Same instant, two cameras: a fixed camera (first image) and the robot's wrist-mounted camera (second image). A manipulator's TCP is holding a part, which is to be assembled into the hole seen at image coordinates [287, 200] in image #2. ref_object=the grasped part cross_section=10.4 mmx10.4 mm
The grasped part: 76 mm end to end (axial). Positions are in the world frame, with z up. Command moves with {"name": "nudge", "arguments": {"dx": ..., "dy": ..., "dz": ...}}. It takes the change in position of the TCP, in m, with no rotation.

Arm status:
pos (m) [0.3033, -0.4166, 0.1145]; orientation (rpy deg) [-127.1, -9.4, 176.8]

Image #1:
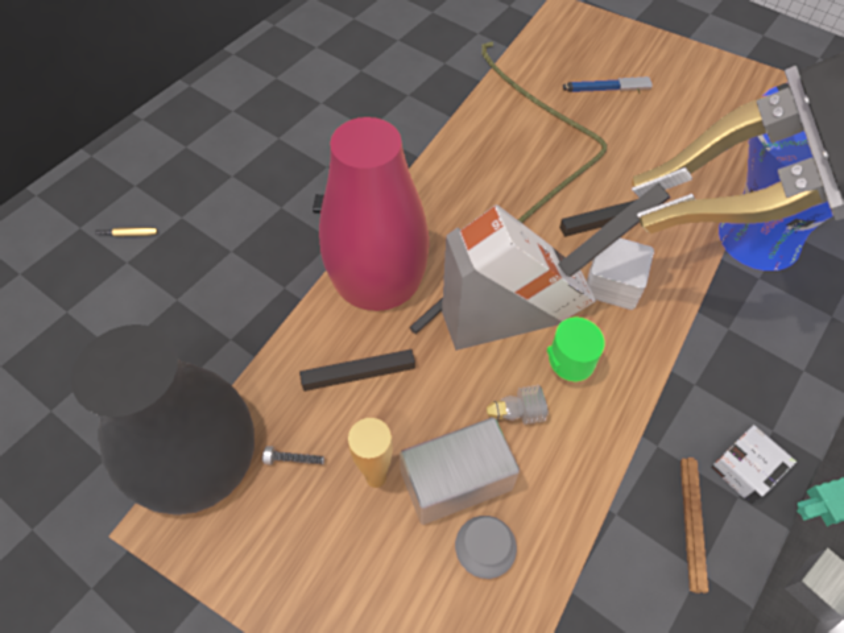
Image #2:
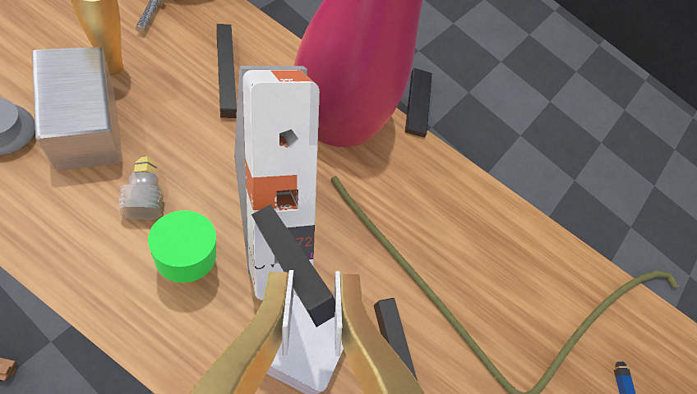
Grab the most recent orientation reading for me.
[-127.1, -9.4, 176.8]
